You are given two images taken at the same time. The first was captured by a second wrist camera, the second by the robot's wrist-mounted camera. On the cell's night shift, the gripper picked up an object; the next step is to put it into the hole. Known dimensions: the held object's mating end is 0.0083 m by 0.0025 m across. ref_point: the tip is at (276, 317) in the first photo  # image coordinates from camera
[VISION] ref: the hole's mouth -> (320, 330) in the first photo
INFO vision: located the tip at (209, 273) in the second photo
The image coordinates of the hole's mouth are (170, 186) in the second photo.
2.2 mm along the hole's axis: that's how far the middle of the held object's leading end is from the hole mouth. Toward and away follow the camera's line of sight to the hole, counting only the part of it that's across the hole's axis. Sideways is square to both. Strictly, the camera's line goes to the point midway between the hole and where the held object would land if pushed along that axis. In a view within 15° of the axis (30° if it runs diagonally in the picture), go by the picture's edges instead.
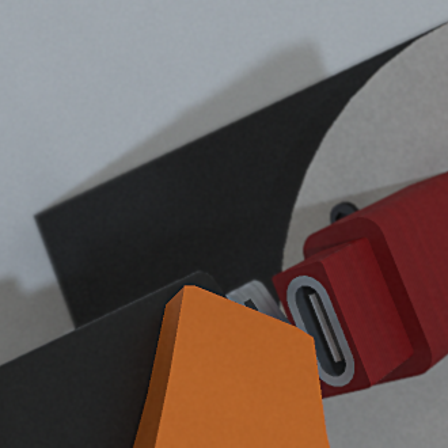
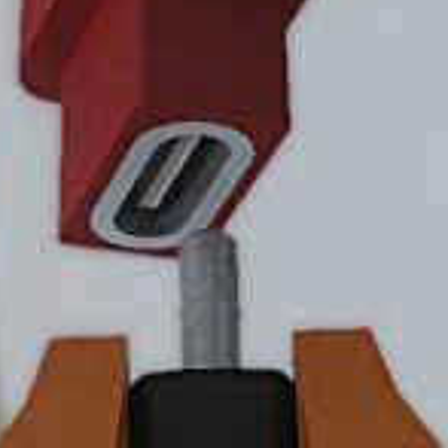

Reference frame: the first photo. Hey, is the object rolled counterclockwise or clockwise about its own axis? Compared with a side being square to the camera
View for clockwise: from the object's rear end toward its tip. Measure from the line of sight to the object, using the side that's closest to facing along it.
counterclockwise

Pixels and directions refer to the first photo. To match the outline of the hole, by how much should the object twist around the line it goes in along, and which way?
Clockwise, 18.8°.

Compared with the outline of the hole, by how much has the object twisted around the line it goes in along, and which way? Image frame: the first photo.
Anticlockwise, 18.8°.

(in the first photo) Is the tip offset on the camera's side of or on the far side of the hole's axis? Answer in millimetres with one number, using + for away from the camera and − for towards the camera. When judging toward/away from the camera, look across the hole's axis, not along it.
2.0

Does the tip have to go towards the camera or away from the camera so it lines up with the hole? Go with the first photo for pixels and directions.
towards
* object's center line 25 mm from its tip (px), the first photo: (80, 432)
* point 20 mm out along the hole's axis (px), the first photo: (178, 420)
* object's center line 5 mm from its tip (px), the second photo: (211, 388)
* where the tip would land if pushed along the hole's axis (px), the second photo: (208, 224)
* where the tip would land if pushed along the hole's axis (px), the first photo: (290, 309)
